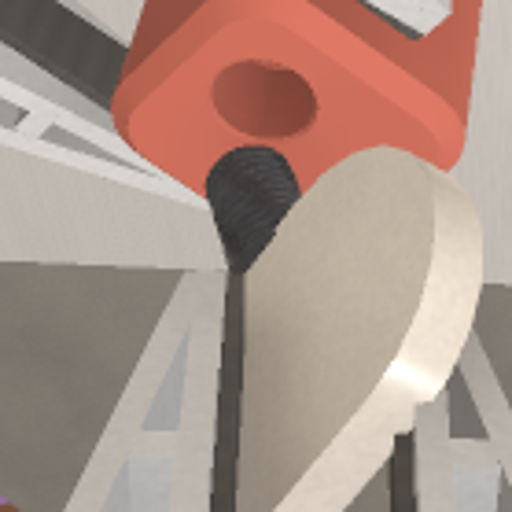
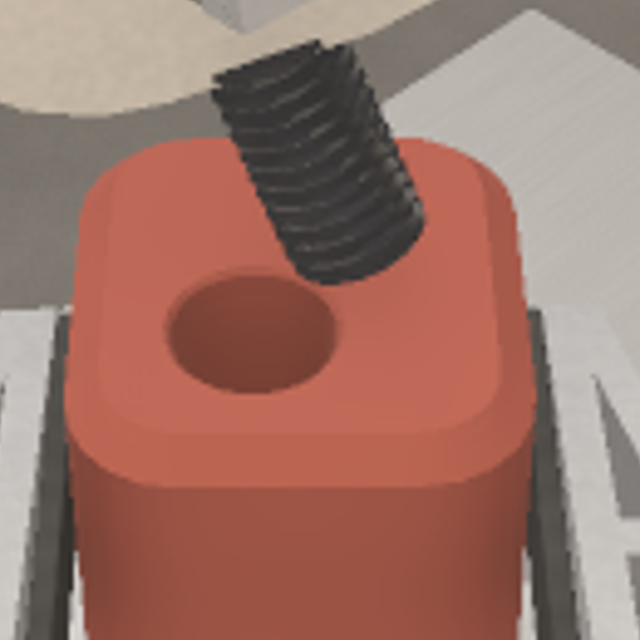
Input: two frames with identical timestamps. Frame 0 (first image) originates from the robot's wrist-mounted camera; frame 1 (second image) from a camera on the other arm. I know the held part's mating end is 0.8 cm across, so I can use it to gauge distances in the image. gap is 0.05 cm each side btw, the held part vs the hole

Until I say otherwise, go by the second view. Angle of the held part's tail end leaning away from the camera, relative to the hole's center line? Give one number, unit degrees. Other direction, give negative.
+9
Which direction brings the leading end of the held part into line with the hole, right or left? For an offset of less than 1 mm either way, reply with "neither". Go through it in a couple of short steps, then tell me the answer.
Tip at (360, 241), hole at (253, 328)
Gap along the axis ≈ 2.9 mm
Pushed straight in, it lands at (359, 281)
Its miss has a component of 106.1 px right
Scale that way ≈ 18.56 px/mm
Offset = 106.1 / 18.56 = 5.7 mm
=> Left
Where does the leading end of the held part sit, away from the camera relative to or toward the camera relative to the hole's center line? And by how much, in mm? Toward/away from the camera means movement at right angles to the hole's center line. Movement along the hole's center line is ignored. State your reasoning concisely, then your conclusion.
The second view: tip at (360, 241), hole at (253, 328)
The first view: tip at (249, 181), hole at (262, 102)
Let g be the gap along the axis, d the offset away from the second view's camera, and s the offset to the right in the second view
s ≈ 5.7 mm
In the second view it looks 4.5 mm out along the axis: 0.71 g + 0.7 d - 0.02 s = 4.5
In the first view it looks 0.5 mm across the axis (right is positive): 0.89 d - 0.46 s = 0.5
Solving: g = 3.0 mm, d = 3.5 mm
=> 3.5 mm away
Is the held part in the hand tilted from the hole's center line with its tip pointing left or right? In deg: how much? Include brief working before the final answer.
Tip at (360, 241)
10 mm back along its center line: (291, 92)
If it were straight, that would be at (361, 98)
The difference has a component of 69.7 px left
At about 19.35 px/mm, that's 69.7 / 19.35 = 3.6 mm
Its tail end leans asin(3.6 / 10) = 21° that way, so its tip points right
=> 21° right
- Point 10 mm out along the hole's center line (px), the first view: (242, 182)
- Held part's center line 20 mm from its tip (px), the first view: (295, 317)
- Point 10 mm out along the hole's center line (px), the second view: (250, 188)
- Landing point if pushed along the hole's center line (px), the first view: (254, 158)
